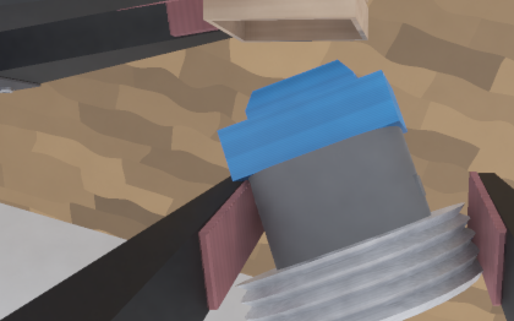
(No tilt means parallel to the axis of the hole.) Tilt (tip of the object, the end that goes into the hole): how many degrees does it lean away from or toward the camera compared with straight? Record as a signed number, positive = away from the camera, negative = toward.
10°
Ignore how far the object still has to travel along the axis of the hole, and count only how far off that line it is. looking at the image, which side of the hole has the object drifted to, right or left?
right
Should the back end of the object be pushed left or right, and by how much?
Left, 17°
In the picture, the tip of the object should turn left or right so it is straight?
right
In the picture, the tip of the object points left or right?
left
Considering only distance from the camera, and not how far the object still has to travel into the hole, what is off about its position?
It is too far from the camera
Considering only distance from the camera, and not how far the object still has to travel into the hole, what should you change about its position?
Move it closer to the camera
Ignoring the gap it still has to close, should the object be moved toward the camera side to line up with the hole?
Yes
